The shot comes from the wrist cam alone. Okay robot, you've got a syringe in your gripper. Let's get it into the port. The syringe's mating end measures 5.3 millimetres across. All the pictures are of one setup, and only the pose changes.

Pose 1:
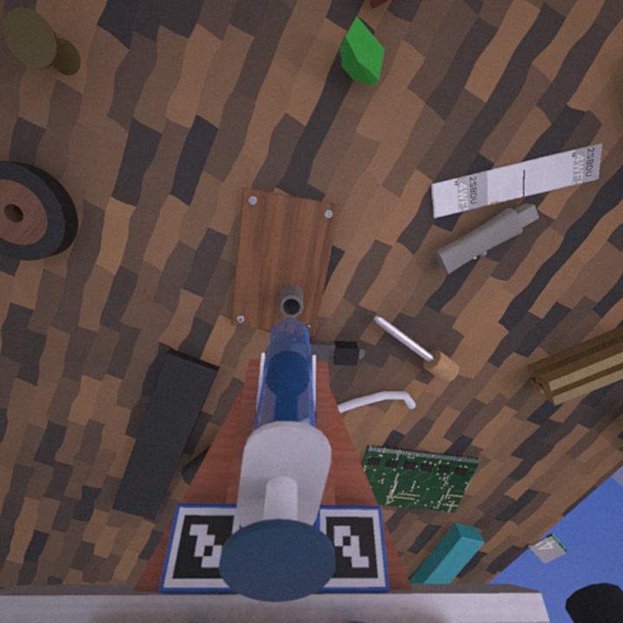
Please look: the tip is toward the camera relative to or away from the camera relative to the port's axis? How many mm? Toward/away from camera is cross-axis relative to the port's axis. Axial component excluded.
0.0 mm
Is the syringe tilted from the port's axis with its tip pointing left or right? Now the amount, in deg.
0 deg
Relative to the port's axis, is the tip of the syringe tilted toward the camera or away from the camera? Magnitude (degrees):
0 deg
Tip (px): (290, 320)
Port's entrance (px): (291, 306)
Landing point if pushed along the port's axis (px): (291, 306)

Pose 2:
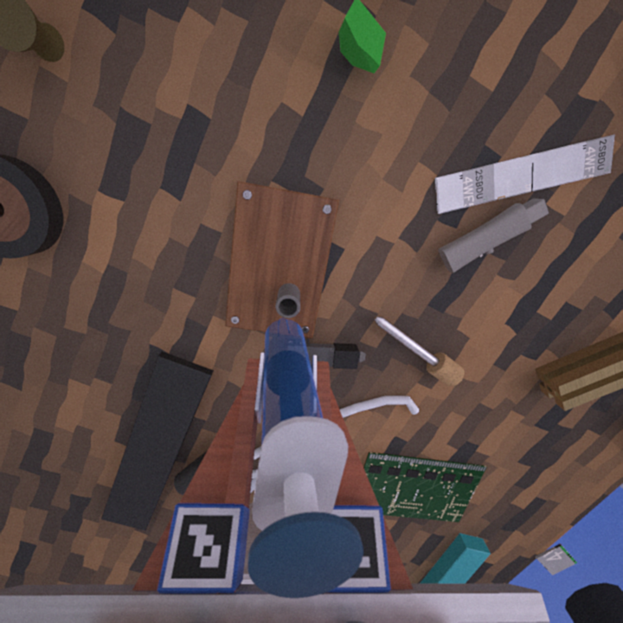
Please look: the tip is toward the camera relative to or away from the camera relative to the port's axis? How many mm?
Away, 3.9 mm
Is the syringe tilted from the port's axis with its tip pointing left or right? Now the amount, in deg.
Left, 5 deg
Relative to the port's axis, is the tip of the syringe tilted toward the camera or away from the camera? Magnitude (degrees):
Away, 1 deg
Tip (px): (282, 321)
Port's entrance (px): (288, 307)
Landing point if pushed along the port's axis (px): (283, 314)

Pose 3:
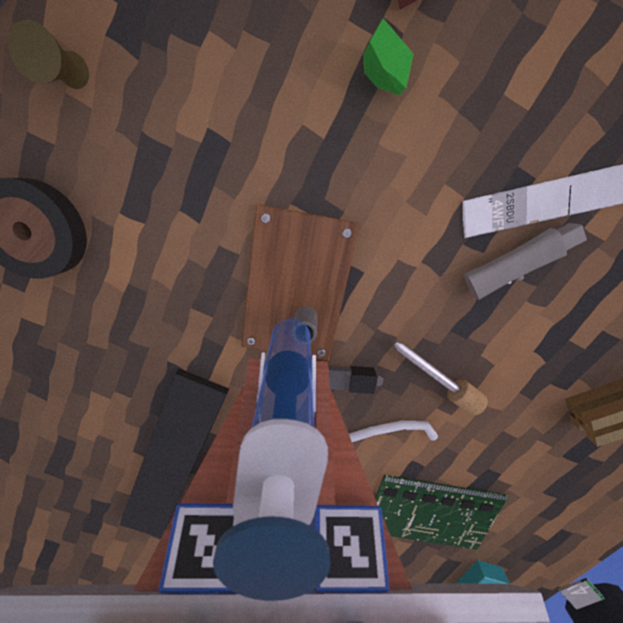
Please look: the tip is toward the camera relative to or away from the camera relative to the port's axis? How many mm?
Toward, 6.4 mm
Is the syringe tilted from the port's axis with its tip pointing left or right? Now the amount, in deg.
Left, 3 deg
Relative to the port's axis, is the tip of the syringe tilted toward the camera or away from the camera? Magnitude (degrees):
Away, 1 deg
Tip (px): (292, 321)
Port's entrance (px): (304, 333)
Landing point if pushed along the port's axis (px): (292, 319)

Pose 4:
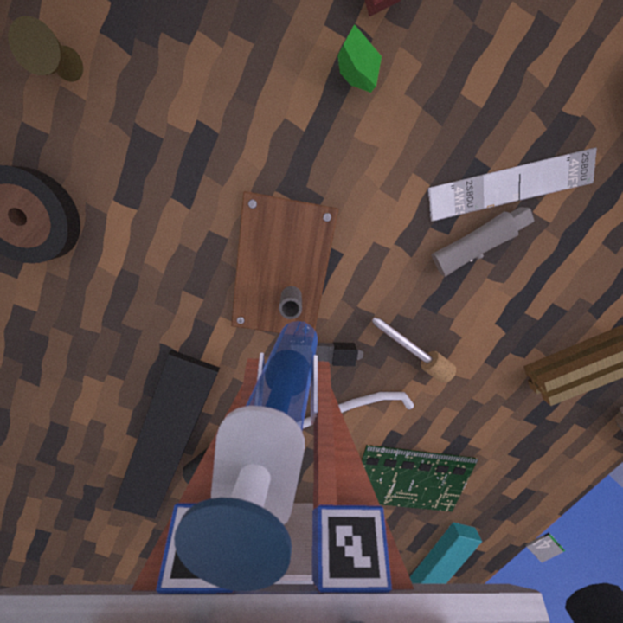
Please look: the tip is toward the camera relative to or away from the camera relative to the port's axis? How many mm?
Away, 0.3 mm
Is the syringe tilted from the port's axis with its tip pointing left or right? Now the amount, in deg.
Right, 7 deg
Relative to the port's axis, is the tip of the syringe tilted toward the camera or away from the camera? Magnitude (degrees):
Away, 3 deg
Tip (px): (302, 325)
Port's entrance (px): (290, 308)
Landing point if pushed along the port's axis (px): (302, 309)

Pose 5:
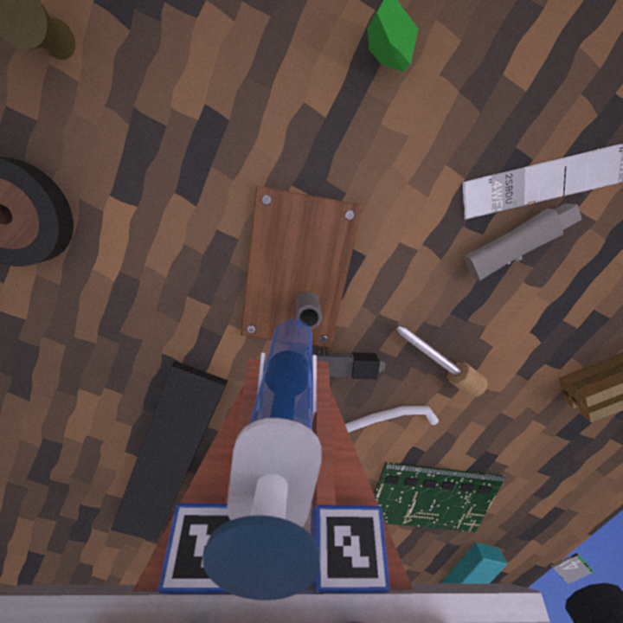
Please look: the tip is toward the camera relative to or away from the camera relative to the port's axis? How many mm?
Away, 1.3 mm
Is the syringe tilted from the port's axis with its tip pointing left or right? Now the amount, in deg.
Right, 3 deg
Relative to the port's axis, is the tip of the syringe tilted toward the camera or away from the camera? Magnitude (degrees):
Away, 1 deg
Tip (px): (295, 321)
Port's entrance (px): (309, 317)
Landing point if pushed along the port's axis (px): (295, 320)

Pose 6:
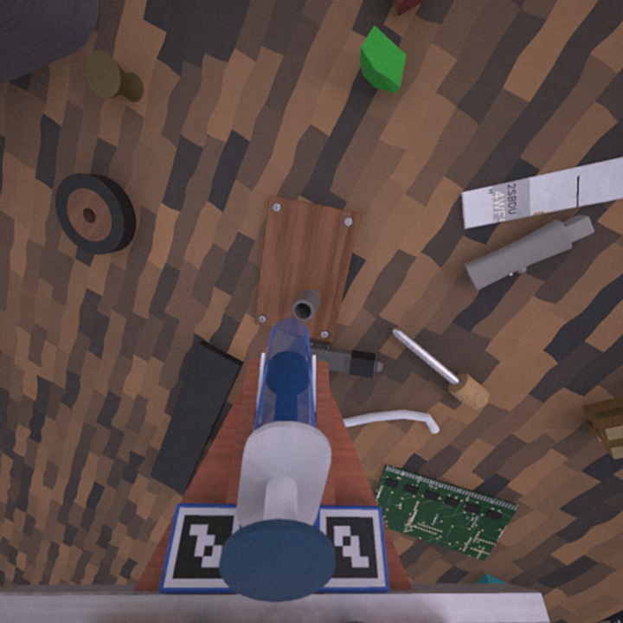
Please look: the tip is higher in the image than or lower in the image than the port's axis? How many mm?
Higher, 2.9 mm
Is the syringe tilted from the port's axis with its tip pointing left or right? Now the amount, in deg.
Left, 14 deg
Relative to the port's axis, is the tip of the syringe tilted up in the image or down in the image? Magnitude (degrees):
Up, 1 deg
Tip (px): (290, 320)
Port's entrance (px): (302, 311)
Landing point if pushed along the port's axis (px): (301, 305)
